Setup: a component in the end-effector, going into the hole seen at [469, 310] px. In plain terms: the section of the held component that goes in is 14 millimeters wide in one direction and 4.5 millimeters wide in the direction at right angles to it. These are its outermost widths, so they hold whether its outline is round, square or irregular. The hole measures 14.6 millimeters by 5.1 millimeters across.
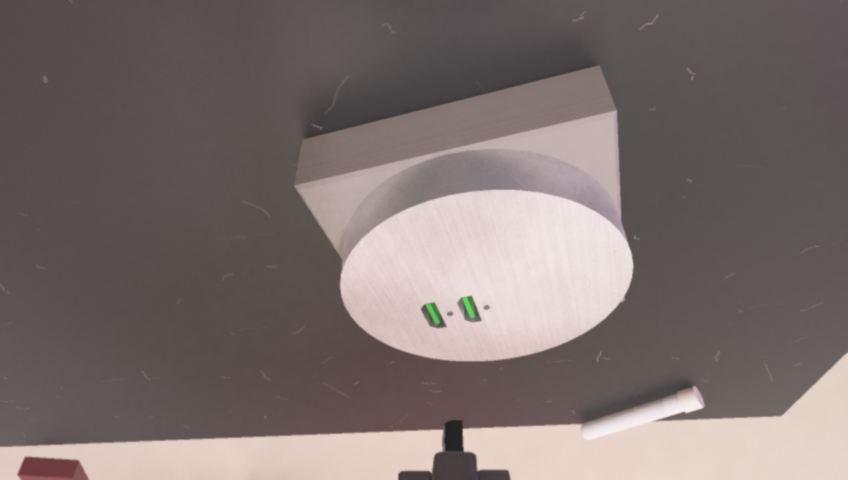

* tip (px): (451, 429)
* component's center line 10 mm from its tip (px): (452, 468)
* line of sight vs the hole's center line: 57°
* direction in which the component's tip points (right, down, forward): [0.00, -0.77, 0.63]
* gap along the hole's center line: 35.8 mm
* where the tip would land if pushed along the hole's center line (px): (445, 313)
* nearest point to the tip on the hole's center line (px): (478, 426)
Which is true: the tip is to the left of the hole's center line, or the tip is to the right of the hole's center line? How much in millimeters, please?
left, 7.1 mm
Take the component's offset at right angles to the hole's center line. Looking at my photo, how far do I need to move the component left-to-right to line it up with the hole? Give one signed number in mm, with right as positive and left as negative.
+7.1 mm
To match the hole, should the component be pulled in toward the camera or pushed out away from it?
Pulled in
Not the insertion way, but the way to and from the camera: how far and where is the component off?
1.3 mm too far from the camera
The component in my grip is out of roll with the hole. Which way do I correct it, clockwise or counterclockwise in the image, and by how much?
Counterclockwise, by 18°.
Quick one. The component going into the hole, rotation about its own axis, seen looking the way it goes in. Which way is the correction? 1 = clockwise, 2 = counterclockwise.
2
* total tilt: 1°
